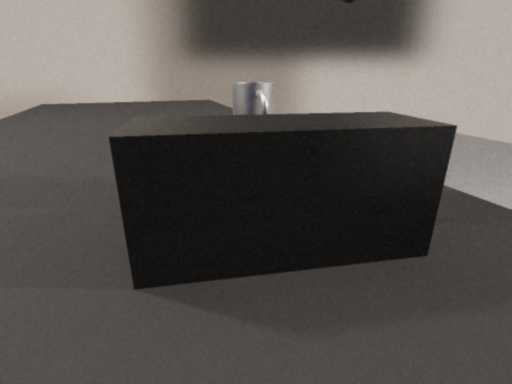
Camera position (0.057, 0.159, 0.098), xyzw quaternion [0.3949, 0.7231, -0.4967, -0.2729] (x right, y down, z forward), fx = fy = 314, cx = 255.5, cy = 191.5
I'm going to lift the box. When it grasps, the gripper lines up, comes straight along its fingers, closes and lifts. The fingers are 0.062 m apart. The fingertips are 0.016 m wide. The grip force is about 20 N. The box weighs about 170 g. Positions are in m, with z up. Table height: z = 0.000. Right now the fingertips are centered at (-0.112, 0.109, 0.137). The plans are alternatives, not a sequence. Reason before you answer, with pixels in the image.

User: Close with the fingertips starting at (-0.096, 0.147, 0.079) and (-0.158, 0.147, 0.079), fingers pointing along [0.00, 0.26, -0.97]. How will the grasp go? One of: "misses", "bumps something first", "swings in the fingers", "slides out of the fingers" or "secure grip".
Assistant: Open fingertips: (427, 119) and (439, 106)
Their height above the table: 0.079 m
Way in: clear.
Between the pads: nothing. They close 0.003 m short of it.
Answer: misses

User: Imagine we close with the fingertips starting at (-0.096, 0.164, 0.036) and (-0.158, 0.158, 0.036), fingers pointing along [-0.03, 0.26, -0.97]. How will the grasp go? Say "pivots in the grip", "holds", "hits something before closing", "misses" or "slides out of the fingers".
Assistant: Open fingertips: (451, 221) and (443, 180)
Their height above the table: 0.036 m
Way in: clear.
The fingers overlap it by 0.041 m from their tips.
They meet a corner or a slope.
That's too steep for friction to hold.
Answer: slides out of the fingers
